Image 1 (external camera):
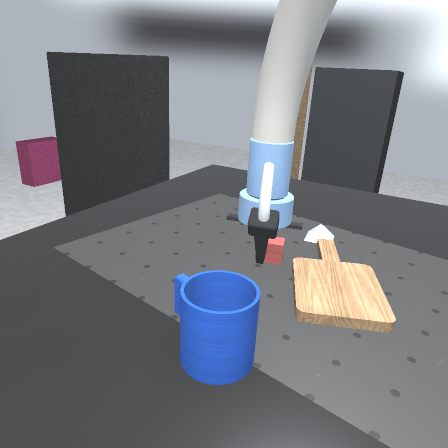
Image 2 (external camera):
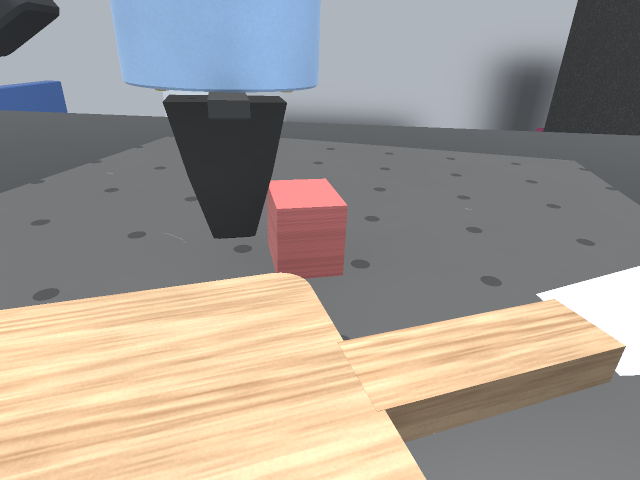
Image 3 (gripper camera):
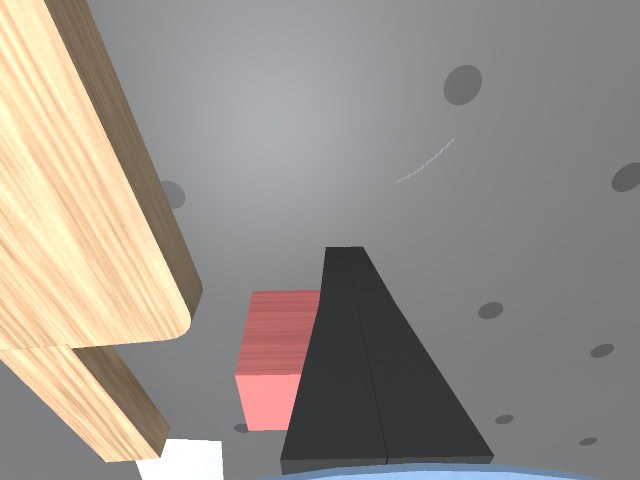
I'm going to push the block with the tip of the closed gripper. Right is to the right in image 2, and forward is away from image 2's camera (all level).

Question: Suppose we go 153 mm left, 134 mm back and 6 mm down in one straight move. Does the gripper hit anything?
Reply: Yes
